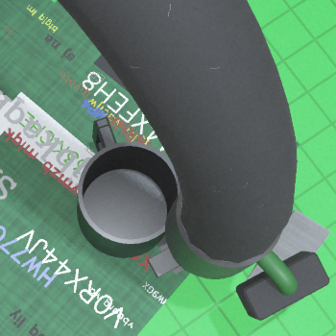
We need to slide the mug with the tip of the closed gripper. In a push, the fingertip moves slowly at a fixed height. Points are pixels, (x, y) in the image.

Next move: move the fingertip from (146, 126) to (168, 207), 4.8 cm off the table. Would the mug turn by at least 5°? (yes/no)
yes
